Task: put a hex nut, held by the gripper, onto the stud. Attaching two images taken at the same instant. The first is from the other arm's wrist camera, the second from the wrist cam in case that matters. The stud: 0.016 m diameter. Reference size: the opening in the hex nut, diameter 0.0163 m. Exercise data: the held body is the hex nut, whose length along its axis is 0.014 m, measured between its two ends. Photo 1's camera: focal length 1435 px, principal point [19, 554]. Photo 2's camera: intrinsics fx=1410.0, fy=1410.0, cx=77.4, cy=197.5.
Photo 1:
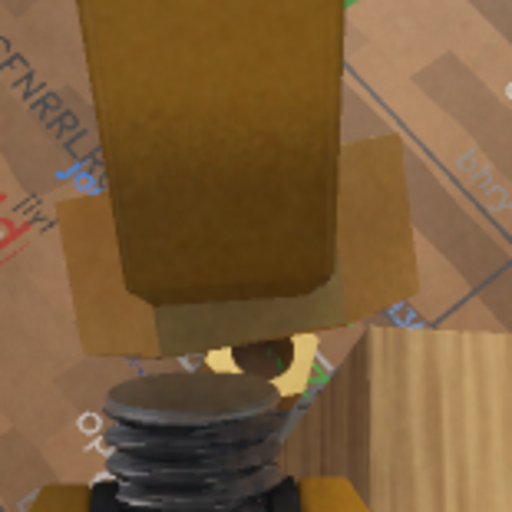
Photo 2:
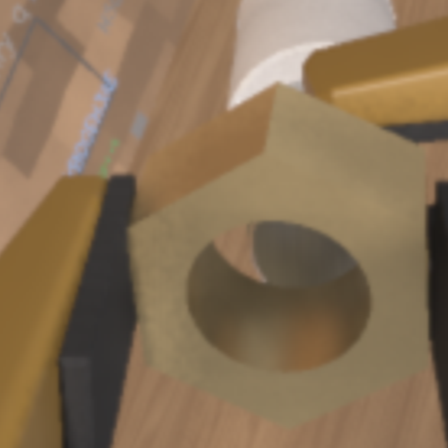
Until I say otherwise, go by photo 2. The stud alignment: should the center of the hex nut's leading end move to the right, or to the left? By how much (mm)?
right, 3.4 mm
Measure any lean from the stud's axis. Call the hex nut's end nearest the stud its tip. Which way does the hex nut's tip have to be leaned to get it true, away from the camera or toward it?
Away
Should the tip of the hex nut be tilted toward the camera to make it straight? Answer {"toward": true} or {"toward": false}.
{"toward": false}
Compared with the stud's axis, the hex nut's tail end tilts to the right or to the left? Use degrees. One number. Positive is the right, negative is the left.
-5
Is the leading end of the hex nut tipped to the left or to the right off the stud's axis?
right
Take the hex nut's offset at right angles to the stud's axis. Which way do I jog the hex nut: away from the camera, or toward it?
away
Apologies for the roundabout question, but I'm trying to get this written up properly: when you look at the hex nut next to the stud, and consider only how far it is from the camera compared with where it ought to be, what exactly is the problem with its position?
It's too close to the camera
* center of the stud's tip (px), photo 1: [191, 390]
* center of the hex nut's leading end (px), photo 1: [248, 325]
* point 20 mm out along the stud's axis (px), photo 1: [186, 153]
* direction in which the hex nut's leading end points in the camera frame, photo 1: [0.19, 0.95, 0.24]
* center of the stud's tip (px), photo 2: [325, 243]
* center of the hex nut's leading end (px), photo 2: [289, 217]
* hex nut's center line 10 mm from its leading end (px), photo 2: [280, 276]
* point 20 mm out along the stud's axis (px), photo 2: [330, 338]
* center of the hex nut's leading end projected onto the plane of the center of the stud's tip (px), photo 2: [289, 198]
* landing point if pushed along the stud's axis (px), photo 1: [248, 379]
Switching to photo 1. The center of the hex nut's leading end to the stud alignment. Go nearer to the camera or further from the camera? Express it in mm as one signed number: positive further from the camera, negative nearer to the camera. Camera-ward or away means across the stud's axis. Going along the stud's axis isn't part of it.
-3.3
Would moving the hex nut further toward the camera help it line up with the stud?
Yes
